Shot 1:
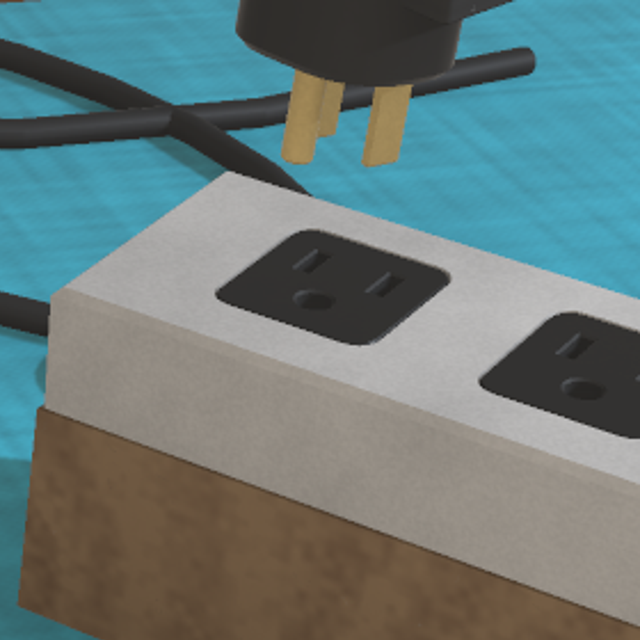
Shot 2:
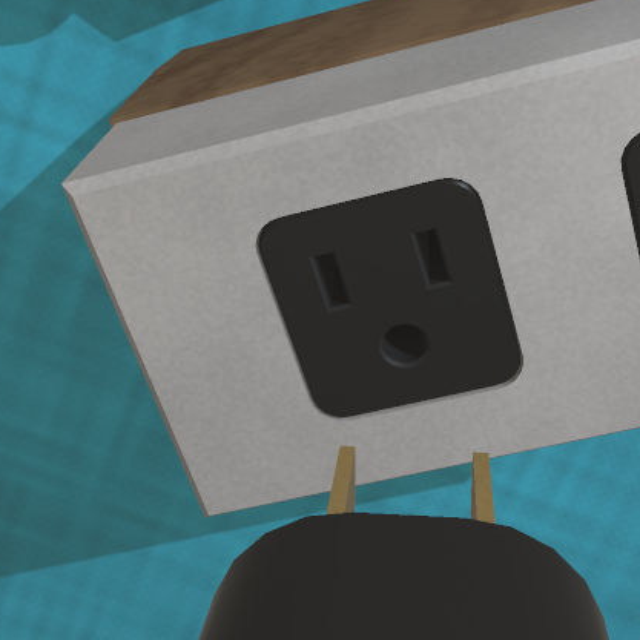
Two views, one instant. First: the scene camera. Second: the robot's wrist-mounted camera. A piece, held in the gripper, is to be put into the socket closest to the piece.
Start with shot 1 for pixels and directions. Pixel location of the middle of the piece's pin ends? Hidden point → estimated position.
(323, 155)
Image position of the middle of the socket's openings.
(333, 285)
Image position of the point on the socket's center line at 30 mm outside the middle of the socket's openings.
(352, 108)
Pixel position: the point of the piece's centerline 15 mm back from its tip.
(341, 58)
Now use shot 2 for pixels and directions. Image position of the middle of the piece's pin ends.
(412, 524)
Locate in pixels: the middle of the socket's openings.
(392, 306)
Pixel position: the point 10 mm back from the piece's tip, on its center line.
(408, 603)
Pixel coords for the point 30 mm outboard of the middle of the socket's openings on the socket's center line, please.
(386, 493)
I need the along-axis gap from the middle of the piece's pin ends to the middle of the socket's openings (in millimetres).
26
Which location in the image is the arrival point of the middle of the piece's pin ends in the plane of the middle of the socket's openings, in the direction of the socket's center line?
(411, 361)
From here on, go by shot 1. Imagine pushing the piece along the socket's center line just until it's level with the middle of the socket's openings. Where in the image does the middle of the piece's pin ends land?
(307, 306)
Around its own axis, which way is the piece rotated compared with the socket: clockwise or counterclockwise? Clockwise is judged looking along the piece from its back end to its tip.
Clockwise
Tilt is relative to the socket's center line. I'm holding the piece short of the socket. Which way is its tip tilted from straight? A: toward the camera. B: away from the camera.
A
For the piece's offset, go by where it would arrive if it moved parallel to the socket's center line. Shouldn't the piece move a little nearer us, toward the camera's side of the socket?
No
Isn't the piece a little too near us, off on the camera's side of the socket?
Yes
